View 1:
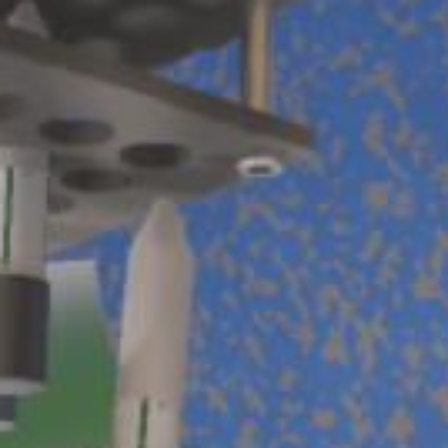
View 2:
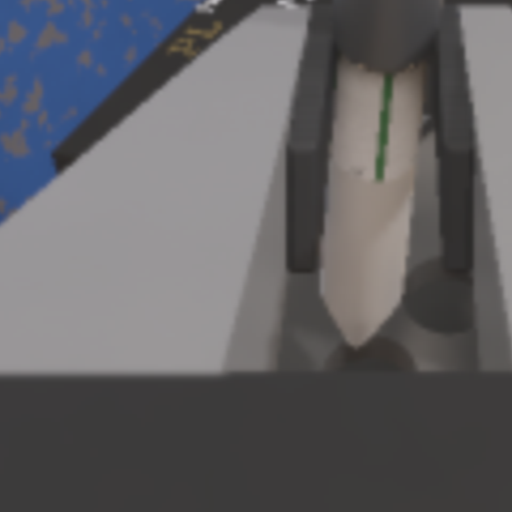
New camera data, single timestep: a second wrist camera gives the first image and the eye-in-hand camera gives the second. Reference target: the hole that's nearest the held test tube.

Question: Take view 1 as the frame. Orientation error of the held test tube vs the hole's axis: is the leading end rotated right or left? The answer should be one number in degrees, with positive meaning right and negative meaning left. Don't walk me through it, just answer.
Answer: +4.1
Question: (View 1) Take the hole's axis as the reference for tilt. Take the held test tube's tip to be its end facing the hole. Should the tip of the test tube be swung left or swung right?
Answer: It should be swung left.
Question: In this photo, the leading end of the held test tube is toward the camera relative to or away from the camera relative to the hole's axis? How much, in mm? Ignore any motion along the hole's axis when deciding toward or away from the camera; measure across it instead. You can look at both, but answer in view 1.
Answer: 0 mm
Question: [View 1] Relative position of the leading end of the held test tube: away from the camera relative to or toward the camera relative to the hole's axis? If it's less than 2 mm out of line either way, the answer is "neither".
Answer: neither
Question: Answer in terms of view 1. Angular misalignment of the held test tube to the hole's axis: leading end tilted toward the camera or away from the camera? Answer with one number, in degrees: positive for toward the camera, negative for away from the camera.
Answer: -0.8
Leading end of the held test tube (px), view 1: [165, 199]
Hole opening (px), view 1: [155, 155]
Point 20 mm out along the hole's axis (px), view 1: [155, 300]
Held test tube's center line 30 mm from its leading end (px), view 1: [147, 429]
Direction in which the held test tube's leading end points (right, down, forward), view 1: [0.07, -0.89, 0.44]
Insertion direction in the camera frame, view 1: [0.00, -0.90, 0.43]
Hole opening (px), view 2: [369, 377]
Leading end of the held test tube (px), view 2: [356, 337]
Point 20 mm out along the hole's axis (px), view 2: [368, 239]
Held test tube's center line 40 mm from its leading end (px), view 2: [383, 44]
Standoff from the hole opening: 7 mm
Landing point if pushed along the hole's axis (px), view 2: [356, 381]
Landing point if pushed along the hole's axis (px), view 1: [165, 154]
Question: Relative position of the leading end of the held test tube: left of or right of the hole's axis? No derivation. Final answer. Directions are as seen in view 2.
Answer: Left
